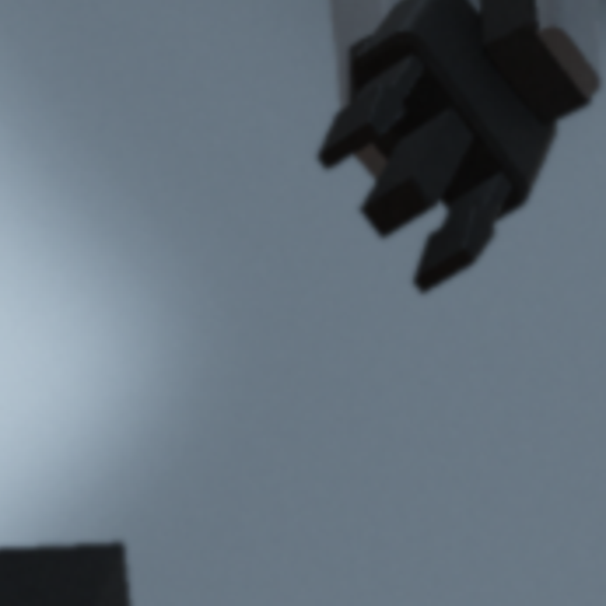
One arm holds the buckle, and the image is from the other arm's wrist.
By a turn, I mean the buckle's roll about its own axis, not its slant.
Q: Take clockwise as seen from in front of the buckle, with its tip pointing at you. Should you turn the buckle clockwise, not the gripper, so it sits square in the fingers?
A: yes
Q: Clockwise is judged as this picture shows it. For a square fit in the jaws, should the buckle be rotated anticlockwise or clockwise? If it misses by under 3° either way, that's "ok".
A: clockwise
